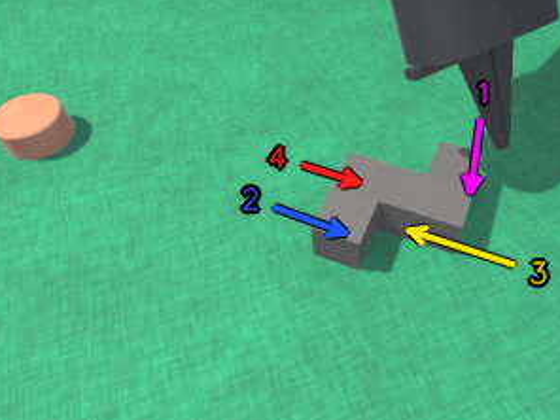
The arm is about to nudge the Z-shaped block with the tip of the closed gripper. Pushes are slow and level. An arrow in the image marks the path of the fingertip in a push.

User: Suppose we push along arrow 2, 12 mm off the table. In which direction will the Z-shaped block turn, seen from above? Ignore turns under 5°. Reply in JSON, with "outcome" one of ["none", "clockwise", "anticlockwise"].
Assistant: {"outcome": "anticlockwise"}
